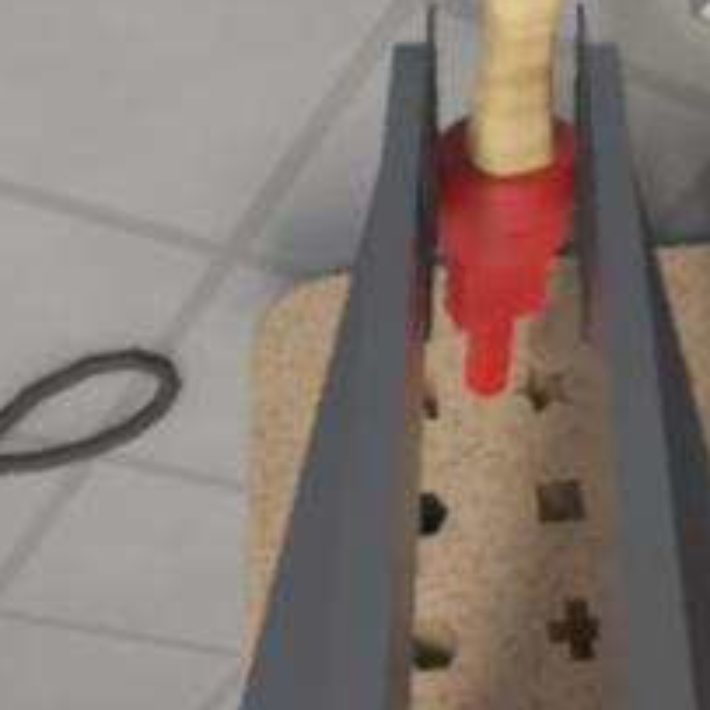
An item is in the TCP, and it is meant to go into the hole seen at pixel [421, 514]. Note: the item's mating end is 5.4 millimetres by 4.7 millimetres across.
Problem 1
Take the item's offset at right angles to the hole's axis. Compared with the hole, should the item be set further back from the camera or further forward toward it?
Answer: Further forward

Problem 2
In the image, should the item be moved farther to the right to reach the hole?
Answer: No

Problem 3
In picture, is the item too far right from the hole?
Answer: Yes

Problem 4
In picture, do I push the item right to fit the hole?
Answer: No

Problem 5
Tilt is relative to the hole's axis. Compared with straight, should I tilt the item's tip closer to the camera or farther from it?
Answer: Farther from the camera.

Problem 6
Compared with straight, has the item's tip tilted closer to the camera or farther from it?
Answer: Closer to the camera.

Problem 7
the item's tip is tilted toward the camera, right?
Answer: yes

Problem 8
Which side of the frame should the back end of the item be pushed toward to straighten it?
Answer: Left

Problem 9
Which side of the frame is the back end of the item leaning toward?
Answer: Right

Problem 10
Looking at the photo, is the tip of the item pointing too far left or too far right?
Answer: It's pointing too far left.

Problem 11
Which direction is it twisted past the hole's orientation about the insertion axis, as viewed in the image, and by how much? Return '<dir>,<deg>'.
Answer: counterclockwise,17
